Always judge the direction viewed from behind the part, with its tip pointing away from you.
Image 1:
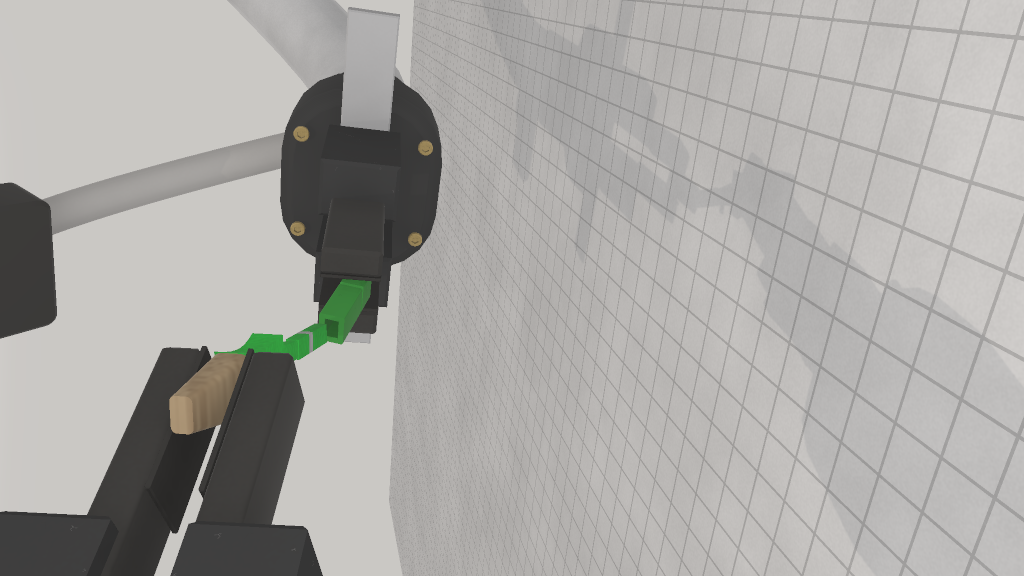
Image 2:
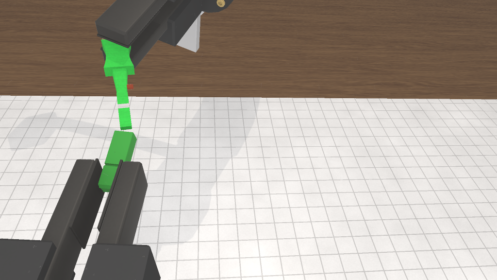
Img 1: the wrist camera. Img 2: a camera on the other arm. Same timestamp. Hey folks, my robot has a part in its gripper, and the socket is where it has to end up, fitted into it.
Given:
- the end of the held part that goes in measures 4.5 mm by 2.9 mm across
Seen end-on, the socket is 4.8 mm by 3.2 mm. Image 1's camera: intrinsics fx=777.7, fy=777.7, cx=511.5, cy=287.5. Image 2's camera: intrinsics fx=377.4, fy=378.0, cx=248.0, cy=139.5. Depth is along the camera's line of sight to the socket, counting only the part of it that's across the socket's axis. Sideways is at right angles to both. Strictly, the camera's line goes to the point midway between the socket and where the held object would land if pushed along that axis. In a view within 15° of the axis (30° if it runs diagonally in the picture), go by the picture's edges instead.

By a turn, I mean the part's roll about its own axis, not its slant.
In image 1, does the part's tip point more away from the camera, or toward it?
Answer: Away
